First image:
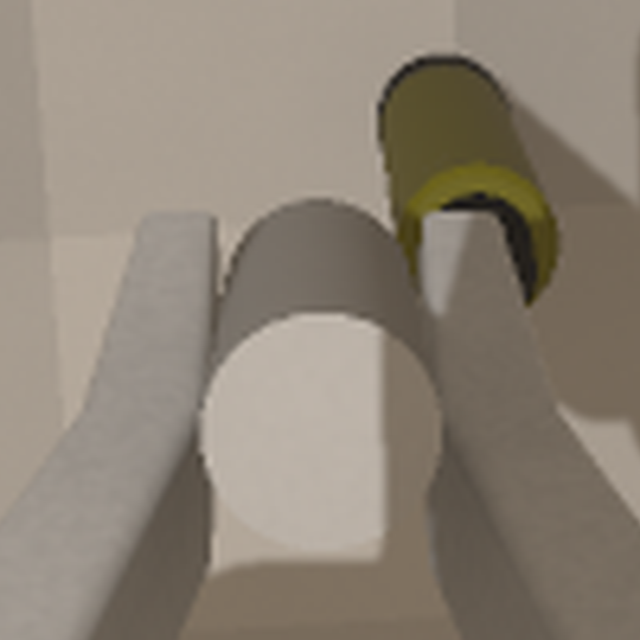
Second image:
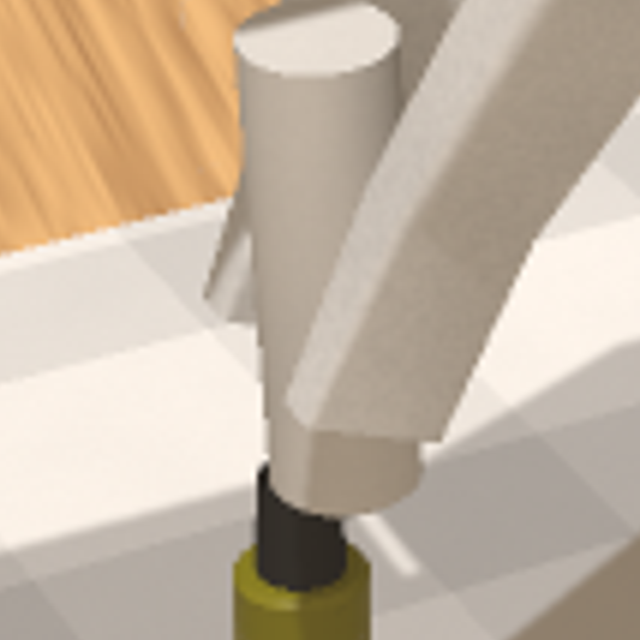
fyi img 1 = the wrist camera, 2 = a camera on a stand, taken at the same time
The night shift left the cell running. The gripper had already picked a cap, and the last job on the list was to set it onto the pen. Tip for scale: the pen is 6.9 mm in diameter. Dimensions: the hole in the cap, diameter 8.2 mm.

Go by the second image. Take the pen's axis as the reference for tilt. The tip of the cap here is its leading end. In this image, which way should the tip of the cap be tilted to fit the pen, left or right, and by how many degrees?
Left, 2.2 degrees

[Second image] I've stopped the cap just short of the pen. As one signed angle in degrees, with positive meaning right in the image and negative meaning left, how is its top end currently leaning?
-2.2°

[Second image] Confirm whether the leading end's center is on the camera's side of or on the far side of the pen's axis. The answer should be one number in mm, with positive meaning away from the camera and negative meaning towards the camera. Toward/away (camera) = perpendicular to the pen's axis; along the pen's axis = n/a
-9.5

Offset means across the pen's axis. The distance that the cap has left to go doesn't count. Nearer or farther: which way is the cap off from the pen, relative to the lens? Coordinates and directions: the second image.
Nearer

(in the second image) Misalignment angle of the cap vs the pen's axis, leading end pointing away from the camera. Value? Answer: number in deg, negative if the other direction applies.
0.6
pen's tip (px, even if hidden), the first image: (491, 294)
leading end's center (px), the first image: (318, 291)
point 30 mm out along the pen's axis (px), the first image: (530, 432)
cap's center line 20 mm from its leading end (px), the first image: (320, 361)
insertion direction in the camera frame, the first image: [0.00, -0.14, 0.99]
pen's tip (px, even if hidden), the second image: (296, 413)
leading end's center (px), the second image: (346, 475)
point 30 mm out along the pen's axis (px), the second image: (286, 51)
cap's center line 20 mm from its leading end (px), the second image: (330, 237)
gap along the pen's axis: 0.7 mm
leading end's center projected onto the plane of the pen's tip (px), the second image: (347, 483)
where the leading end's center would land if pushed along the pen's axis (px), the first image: (318, 288)
